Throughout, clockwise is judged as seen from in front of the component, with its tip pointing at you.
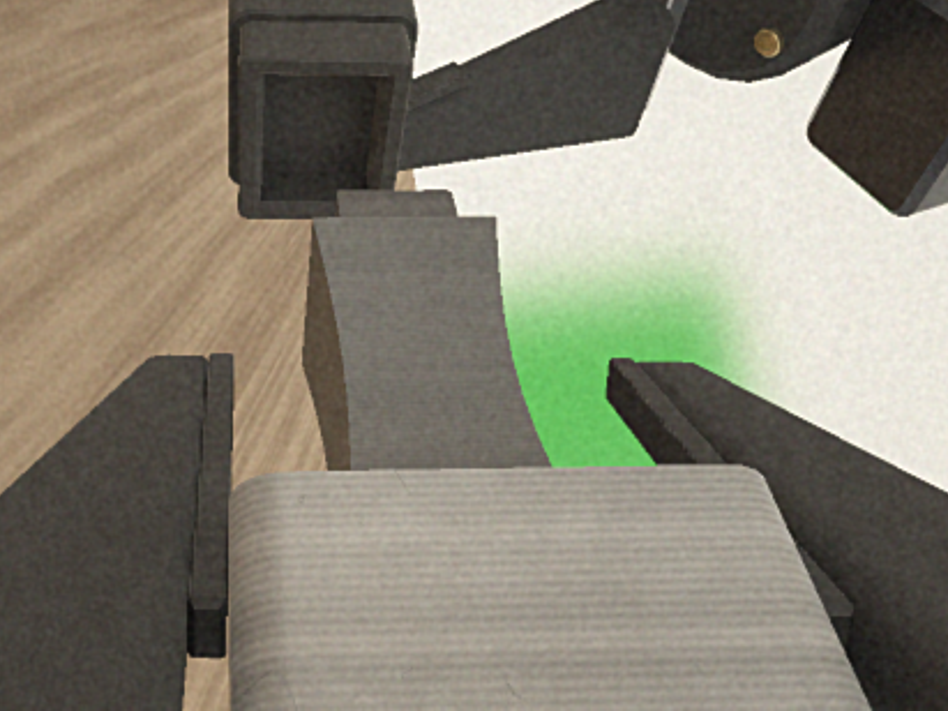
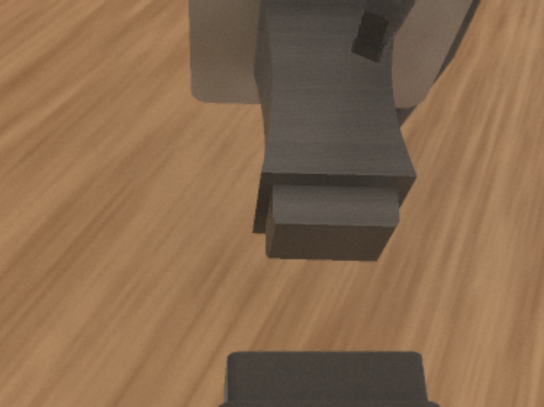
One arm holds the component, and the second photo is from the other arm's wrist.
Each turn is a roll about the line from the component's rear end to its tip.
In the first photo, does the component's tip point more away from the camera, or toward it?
Away
